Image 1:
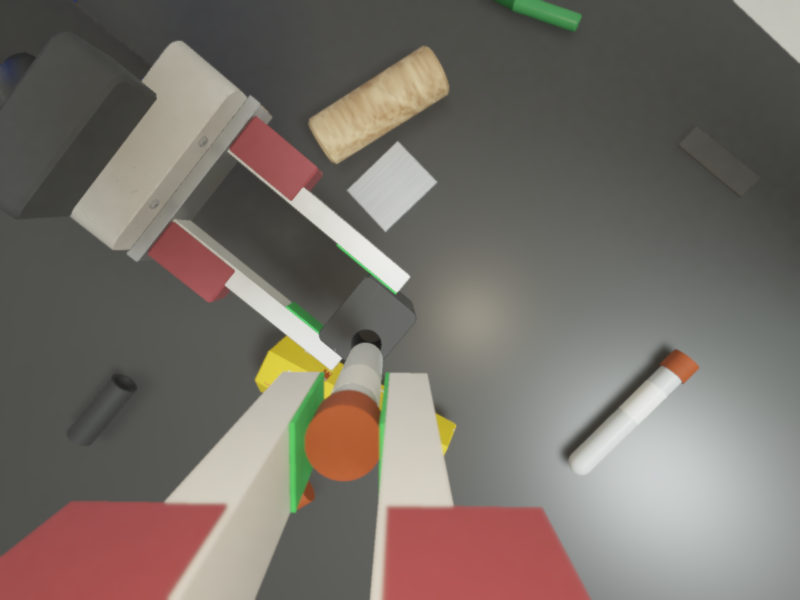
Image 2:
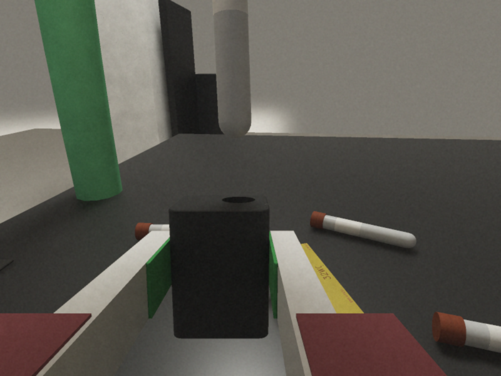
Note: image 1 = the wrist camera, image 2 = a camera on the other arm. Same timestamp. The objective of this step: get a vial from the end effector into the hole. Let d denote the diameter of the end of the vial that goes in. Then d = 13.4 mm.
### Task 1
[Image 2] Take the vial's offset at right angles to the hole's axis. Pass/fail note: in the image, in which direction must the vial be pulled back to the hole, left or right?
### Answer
Right
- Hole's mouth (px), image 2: (238, 199)
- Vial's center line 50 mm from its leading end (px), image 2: (230, 5)
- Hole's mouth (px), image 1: (366, 344)
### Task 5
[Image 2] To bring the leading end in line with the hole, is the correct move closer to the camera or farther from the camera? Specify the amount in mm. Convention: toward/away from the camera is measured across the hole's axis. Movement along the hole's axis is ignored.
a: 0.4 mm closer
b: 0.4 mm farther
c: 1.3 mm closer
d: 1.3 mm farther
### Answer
c
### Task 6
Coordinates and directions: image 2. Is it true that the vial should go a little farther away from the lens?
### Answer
No
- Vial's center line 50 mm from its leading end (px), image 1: (357, 389)
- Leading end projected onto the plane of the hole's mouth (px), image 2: (236, 199)
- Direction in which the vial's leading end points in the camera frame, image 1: [-0.02, -0.07, 1.00]
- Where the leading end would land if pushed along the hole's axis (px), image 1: (369, 344)
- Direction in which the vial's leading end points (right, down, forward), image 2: [0.03, 0.99, 0.16]
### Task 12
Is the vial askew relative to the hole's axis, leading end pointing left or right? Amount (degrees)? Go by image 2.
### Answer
Right, 2°
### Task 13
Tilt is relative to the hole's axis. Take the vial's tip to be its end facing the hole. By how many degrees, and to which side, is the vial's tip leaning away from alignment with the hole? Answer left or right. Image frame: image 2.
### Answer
2 degrees, right
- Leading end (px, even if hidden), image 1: (366, 357)
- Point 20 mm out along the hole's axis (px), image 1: (363, 354)
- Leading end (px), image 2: (235, 137)
